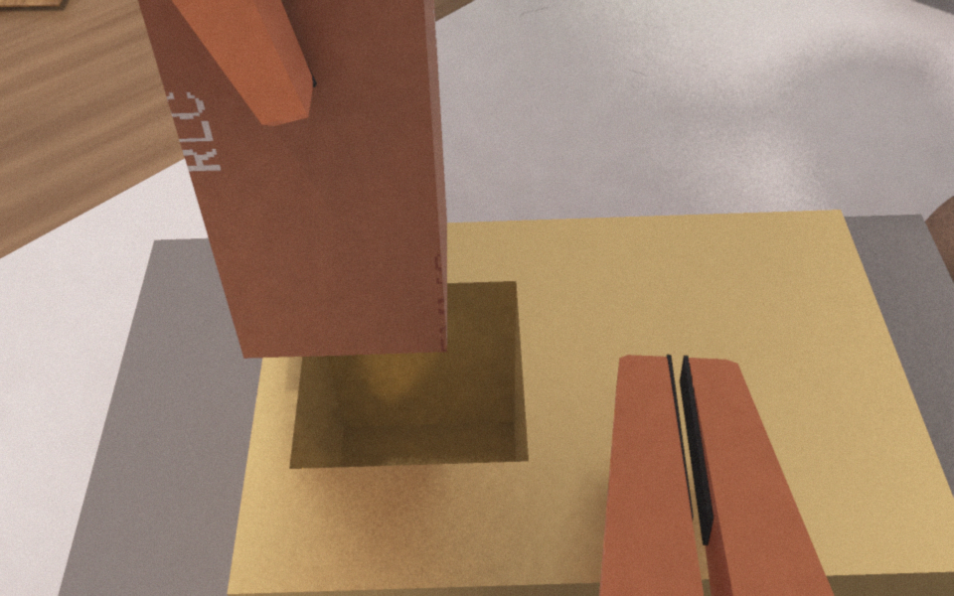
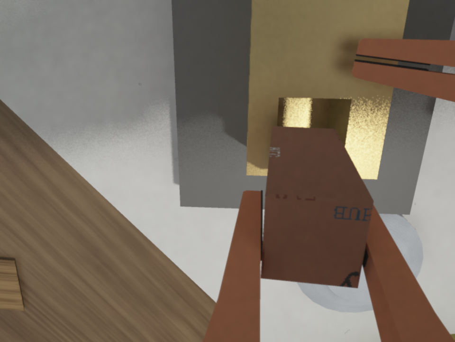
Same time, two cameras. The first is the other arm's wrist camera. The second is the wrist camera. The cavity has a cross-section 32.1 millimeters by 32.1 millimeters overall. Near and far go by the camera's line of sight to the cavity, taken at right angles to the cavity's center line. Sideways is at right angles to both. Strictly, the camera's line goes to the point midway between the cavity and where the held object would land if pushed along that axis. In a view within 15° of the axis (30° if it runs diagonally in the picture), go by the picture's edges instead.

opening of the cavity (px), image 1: (411, 367)
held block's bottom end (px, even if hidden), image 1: (353, 288)
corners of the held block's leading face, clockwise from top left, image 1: (275, 232), (442, 227), (442, 351), (251, 357)
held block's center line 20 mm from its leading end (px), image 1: (334, 173)
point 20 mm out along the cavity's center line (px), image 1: (399, 276)
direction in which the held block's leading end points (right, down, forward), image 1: [0.03, 0.71, 0.70]
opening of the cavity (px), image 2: (311, 133)
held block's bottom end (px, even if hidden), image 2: (300, 156)
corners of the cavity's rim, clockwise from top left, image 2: (278, 97), (351, 99), (342, 166), (274, 164)
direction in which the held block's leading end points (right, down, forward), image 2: [0.14, -0.36, 0.92]
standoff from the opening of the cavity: 11.2 mm
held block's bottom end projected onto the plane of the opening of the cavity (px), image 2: (297, 148)
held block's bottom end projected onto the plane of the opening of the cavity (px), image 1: (362, 337)
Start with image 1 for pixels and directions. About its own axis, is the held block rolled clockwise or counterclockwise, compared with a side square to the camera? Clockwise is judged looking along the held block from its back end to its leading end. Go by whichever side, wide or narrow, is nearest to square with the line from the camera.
clockwise
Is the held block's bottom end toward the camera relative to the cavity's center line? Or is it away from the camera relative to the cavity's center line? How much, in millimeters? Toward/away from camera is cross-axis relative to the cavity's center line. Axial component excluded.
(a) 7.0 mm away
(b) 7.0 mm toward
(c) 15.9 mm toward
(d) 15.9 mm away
a
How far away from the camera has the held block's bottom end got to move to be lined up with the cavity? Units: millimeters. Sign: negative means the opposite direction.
-7.0
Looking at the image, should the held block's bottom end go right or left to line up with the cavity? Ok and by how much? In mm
6.4 mm right
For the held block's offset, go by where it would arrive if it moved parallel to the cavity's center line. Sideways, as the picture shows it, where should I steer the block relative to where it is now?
Further right
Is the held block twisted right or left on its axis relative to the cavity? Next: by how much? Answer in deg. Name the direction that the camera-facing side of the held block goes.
0 deg
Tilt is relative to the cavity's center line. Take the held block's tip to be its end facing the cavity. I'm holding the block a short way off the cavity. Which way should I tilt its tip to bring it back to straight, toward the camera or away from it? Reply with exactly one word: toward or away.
away
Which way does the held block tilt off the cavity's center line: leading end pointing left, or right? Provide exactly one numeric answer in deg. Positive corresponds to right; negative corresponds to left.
-1
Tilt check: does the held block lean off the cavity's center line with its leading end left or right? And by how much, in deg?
1 deg left
